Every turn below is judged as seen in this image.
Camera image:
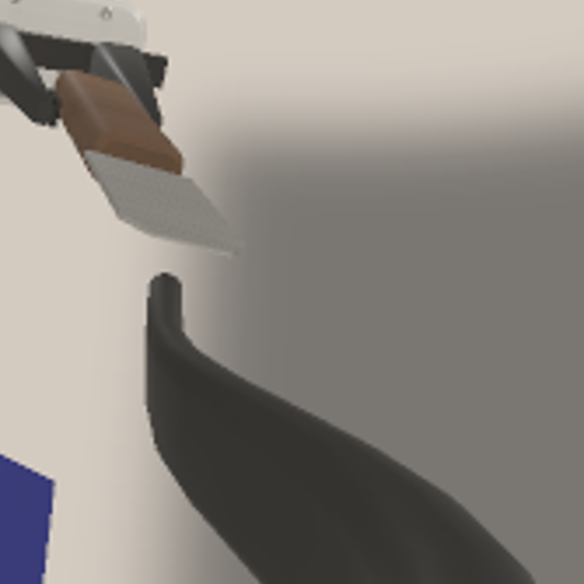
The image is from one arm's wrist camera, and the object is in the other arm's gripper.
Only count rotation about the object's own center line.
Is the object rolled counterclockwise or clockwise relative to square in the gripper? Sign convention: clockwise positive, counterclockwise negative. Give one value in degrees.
6.9
